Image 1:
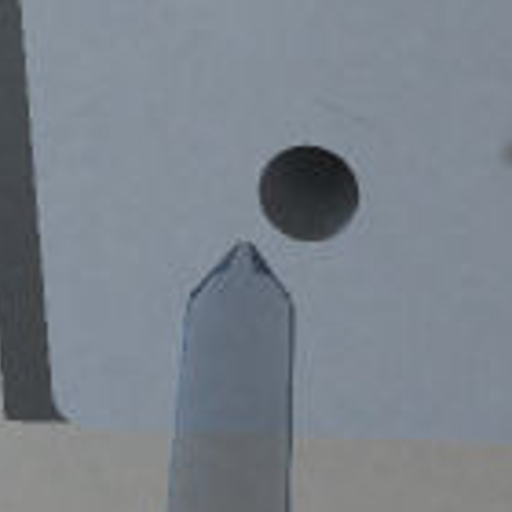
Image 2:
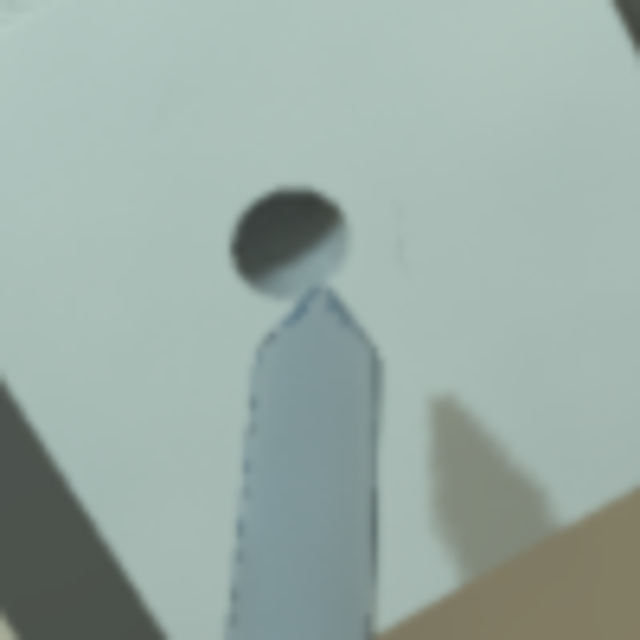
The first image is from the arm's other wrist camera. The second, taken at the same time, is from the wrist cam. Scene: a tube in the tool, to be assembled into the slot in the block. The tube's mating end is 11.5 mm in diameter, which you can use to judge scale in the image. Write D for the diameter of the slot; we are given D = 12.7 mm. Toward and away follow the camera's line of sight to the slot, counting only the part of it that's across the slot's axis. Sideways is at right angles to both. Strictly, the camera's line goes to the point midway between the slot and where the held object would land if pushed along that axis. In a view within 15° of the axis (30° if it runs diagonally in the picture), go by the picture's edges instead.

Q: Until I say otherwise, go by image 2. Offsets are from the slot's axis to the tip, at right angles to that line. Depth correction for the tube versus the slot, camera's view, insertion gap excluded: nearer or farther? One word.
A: farther
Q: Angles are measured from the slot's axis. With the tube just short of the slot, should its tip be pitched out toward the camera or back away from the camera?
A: Back away from the camera
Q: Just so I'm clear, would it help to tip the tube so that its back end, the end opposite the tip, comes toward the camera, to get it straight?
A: Yes
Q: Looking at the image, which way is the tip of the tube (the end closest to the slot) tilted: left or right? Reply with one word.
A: right
